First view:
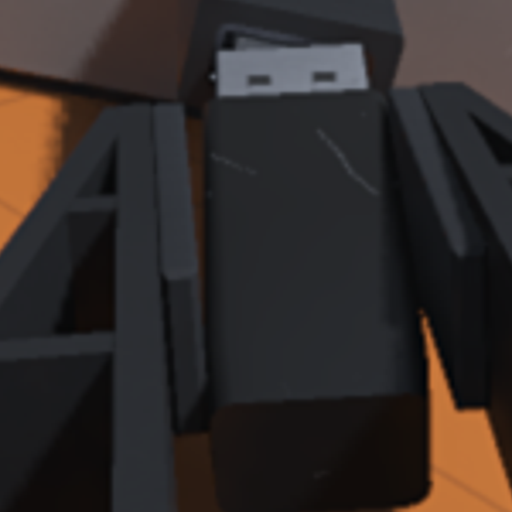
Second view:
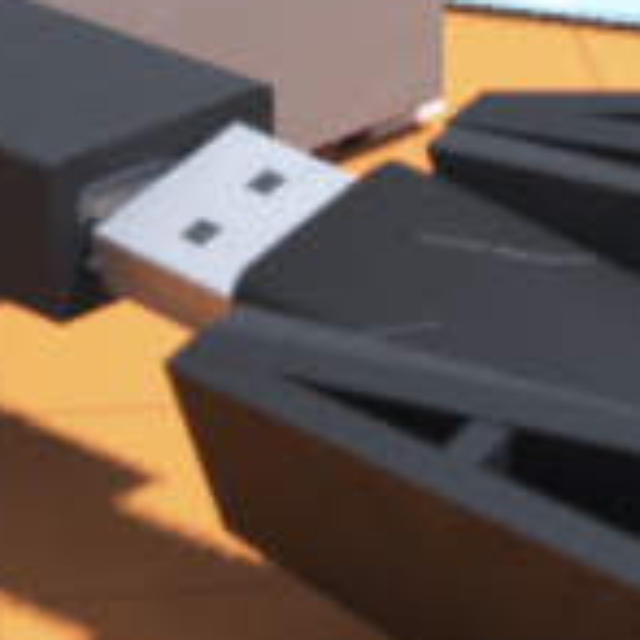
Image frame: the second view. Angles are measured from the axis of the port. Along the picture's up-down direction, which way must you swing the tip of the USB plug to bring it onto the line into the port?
Downward
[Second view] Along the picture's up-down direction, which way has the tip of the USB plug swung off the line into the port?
Upward
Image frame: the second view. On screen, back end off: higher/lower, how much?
Lower, 3°
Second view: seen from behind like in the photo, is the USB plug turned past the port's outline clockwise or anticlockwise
anticlockwise
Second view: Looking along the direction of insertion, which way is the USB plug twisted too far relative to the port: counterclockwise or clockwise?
counterclockwise
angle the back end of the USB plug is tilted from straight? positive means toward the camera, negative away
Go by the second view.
-3°
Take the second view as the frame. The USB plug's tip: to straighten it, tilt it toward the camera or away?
Away, by 3°.
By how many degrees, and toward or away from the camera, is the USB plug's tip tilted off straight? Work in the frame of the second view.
3 degrees, toward the camera.
